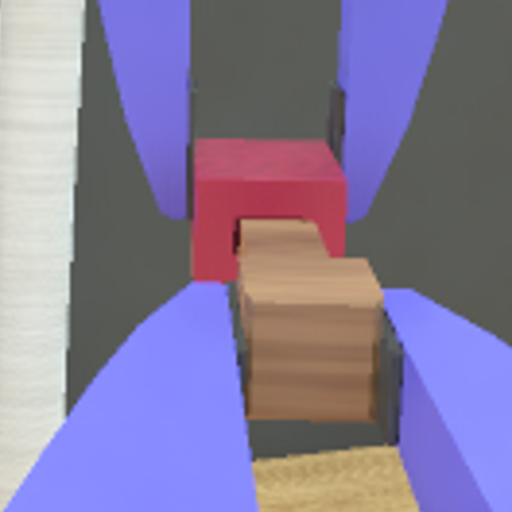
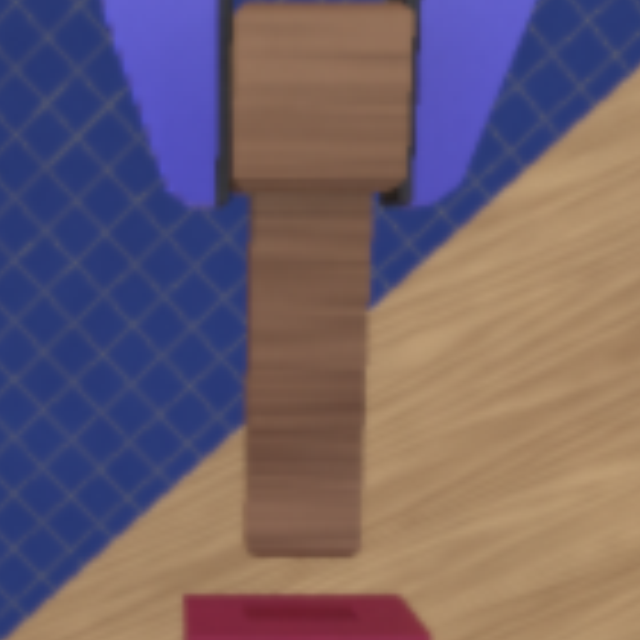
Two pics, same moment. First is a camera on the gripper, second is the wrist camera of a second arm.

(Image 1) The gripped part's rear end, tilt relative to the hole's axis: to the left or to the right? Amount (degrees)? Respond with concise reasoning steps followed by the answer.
Tip at [276, 237]
30 mm back along its center line: [295, 304]
If it were straight, that would be at [295, 307]
The difference has a component of 1.0 px to the right
At about 8.19 px/mm, that's 1.0 / 8.19 = 0.1 mm
Its rear end leans asin(0.1 / 30) = 0° that way
So: 0°
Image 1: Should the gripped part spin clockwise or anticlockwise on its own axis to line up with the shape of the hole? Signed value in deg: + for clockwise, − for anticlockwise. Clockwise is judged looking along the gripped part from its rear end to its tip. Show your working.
Across its tip, its midline runs from [244, 236] to [308, 238]
Matched to the hole, that would run from [244, 236] to [308, 238]
So it's rolled about 0°
So: 0
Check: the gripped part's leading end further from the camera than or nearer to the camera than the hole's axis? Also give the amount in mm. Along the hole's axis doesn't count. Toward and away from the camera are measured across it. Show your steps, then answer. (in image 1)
Image 1: tip at [276, 237], hole at [269, 236]
Image 2: tip at [300, 552], hole at [300, 613]
Let g be the gap along the axis, d the offset away from image 1's camera, and s the offset to the right in image 1
s ≈ 0.9 mm
In image 1 it looks 0.3 mm out along the axis: 0.3 g + 0.95 d - 0.01 s = 0.3
In image 2 it looks 5.9 mm out along the axis: 0.97 g + 0.21 d - 0.09 s = 5.9
Solving: g = 6.5 mm, d = -1.7 mm
So: 1.7 mm nearer
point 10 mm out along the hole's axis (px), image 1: [274, 256]
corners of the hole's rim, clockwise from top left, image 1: [234, 216], [307, 218], [305, 256], [232, 254]
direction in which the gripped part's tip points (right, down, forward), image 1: [0.05, -0.22, 0.98]
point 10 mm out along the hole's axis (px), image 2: [302, 512]
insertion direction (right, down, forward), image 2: [0.00, 0.98, 0.22]
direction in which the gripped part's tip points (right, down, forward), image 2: [0.00, 0.97, 0.23]
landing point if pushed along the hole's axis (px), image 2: [298, 617]
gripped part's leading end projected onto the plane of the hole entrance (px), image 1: [272, 225]
